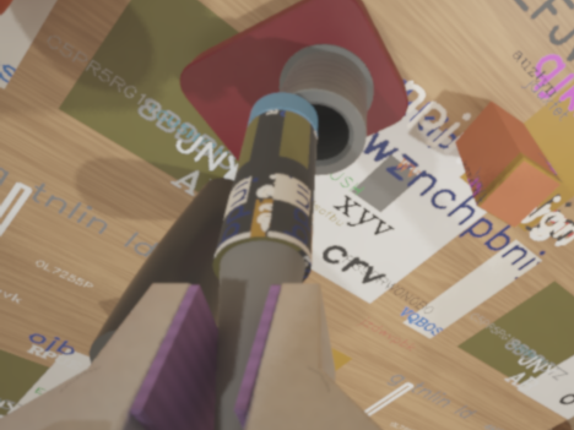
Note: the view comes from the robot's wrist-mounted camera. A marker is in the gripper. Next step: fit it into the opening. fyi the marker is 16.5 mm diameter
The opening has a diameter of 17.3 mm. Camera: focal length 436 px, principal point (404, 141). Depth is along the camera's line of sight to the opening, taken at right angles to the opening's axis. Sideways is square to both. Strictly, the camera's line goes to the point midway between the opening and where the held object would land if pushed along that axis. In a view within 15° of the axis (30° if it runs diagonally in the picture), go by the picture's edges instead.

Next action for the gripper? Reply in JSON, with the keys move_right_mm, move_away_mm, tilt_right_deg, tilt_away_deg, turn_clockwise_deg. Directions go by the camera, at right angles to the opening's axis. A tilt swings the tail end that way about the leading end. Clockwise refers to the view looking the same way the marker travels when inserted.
{"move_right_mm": 9.0, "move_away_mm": 3.0, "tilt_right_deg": -7, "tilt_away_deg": -6, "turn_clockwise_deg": 0}

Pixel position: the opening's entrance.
(316, 135)

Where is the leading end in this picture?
(284, 118)

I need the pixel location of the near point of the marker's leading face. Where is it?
(291, 95)

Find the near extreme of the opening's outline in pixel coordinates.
(325, 107)

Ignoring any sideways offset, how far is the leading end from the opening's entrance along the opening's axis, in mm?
1 mm

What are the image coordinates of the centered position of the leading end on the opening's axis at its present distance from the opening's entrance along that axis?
(316, 137)

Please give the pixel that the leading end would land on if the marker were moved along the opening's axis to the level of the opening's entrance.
(285, 115)
